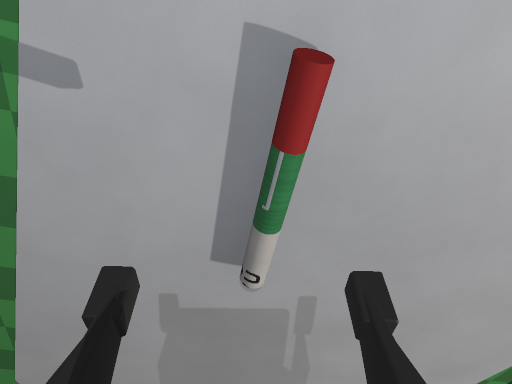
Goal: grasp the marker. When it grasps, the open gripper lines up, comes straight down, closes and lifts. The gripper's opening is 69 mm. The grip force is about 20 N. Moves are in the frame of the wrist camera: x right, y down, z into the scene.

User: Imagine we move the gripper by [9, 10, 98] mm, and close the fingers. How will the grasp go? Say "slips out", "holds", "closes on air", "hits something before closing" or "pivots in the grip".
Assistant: holds

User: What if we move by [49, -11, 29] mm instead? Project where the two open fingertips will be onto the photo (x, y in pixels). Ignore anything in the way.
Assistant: [281, 231] and [447, 235]

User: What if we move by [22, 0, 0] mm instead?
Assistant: [203, 276] and [411, 280]

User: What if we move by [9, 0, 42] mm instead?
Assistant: [190, 254] and [343, 257]
